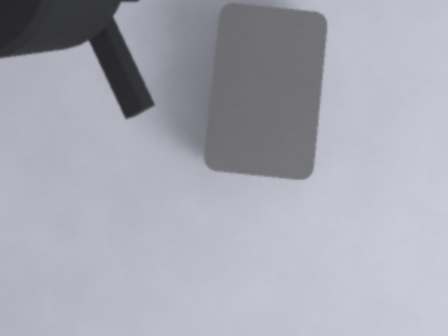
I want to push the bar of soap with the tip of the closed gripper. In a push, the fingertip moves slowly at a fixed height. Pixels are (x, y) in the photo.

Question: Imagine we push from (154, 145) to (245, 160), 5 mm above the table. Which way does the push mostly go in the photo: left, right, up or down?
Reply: right

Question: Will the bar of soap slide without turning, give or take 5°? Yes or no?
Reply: No
